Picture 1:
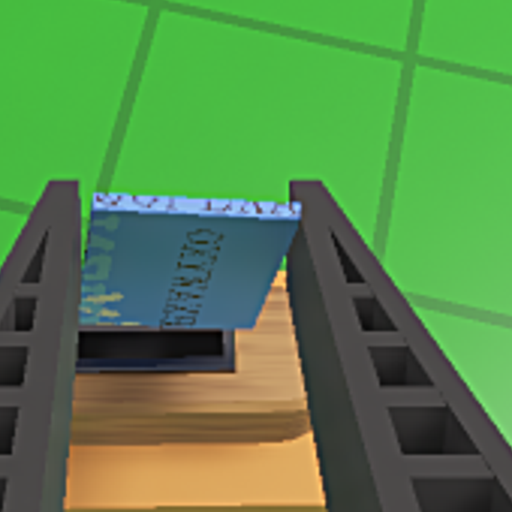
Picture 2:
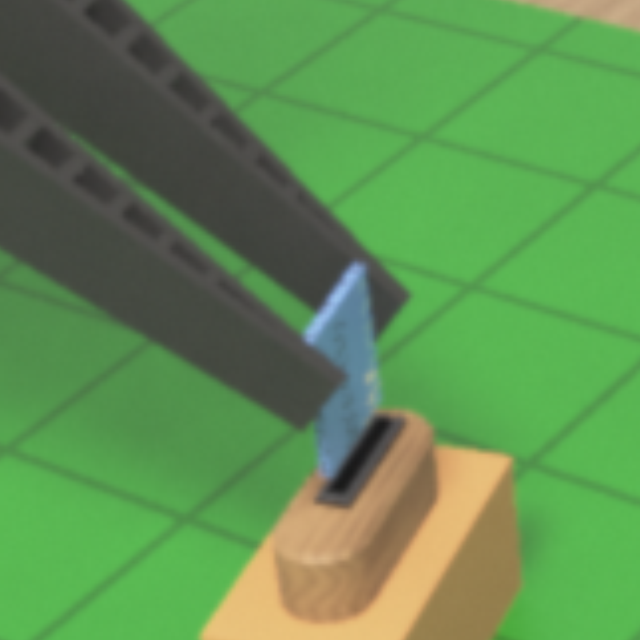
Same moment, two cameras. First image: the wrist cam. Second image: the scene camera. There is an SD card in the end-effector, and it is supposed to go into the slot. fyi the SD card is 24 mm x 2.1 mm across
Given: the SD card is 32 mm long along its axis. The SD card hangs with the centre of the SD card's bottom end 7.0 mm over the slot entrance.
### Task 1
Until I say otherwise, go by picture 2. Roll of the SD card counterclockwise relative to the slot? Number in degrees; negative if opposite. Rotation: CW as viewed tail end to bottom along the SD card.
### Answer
-2

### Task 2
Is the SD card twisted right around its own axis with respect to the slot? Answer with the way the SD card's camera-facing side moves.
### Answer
no

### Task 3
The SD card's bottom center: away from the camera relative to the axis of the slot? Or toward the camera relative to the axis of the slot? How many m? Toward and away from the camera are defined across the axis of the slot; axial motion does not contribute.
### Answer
0.0042 m toward

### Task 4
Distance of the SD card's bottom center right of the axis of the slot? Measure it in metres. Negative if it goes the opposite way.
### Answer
-0.0013

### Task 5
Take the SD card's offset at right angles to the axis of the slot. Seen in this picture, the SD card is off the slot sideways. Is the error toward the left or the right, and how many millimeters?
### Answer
Toward the left, 1.3 mm

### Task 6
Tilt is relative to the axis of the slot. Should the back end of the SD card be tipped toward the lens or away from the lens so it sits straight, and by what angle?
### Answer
Away from the lens, 4°

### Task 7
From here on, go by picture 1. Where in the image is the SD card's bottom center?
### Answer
(164, 320)

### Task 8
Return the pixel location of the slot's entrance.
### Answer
(130, 344)

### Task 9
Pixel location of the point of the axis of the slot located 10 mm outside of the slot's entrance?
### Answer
(132, 316)

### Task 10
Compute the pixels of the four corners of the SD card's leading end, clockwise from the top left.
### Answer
(75, 309), (251, 316), (252, 330), (75, 323)

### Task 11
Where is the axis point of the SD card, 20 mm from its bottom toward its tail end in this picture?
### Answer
(184, 253)

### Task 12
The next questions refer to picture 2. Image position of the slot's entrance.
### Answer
(360, 455)

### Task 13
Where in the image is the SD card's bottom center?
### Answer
(351, 438)

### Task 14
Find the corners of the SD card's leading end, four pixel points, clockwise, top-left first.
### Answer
(371, 399), (381, 400), (331, 478), (321, 476)

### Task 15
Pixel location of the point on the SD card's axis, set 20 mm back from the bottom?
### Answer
(340, 353)

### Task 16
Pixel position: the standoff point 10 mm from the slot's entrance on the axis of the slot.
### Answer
(355, 411)

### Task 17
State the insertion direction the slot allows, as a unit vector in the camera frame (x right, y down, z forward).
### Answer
[0.11, 0.80, 0.59]

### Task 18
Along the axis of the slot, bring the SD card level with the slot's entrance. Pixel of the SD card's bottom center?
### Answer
(355, 468)

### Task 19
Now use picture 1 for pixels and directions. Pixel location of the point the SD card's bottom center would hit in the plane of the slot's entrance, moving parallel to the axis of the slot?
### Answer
(161, 339)
